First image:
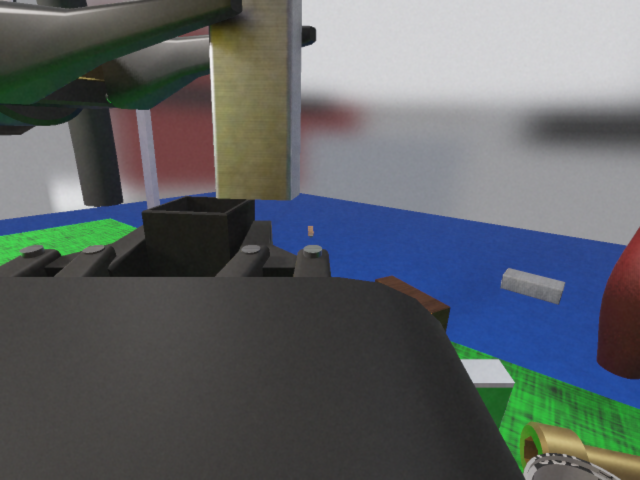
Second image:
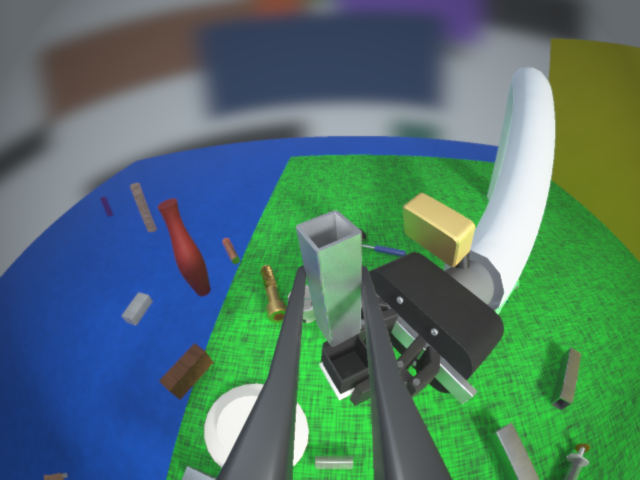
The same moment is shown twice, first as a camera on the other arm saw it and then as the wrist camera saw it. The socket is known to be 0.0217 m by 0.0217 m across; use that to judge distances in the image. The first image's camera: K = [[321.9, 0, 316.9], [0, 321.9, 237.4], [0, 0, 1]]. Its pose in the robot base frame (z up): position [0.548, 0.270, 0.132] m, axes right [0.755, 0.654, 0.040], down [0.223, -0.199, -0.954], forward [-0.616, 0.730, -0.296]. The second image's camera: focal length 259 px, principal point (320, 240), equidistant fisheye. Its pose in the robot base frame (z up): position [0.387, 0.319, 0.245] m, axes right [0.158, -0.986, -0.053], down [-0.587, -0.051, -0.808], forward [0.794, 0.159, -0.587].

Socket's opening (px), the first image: (203, 203)
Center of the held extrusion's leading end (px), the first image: (261, 195)
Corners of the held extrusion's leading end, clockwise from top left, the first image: (214, 198), (238, 191), (300, 193), (290, 200)
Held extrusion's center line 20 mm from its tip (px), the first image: (260, 122)
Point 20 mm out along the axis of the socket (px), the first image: (196, 134)
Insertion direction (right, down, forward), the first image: [-0.01, 0.95, 0.30]
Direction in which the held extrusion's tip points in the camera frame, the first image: [-0.02, 0.97, 0.22]
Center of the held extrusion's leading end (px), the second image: (338, 327)
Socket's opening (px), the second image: (350, 356)
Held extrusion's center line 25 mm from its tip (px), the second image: (335, 302)
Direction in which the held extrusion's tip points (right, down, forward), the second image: [0.11, 0.77, 0.63]
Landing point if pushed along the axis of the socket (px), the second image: (338, 330)
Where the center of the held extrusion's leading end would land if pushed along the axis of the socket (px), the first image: (262, 207)

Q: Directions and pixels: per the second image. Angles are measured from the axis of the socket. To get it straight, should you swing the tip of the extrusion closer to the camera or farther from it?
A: closer

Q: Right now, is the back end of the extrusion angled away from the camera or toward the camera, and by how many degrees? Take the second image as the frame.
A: Toward the camera, 2 degrees

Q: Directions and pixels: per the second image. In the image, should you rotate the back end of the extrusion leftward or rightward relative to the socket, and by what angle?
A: Rightward, 4°

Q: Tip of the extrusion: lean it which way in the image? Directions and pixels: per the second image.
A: Left

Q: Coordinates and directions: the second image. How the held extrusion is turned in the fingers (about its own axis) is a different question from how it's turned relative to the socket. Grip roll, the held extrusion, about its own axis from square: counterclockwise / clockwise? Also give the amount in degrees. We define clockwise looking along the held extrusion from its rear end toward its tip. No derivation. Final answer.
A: 29 deg counterclockwise

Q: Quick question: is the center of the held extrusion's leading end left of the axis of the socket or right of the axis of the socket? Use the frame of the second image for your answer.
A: Left

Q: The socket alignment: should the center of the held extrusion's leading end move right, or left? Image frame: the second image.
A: Right

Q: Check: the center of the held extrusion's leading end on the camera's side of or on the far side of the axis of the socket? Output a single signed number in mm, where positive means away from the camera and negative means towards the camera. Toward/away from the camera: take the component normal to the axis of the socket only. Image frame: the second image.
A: 17.5

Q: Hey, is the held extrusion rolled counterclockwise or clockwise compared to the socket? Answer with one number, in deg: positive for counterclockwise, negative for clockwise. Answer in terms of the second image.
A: 2

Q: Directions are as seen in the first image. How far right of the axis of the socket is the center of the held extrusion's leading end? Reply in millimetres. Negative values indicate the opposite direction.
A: 16.8

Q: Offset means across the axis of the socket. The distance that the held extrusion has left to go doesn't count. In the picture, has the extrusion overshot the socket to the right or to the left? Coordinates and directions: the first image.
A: It has overshot to the right.
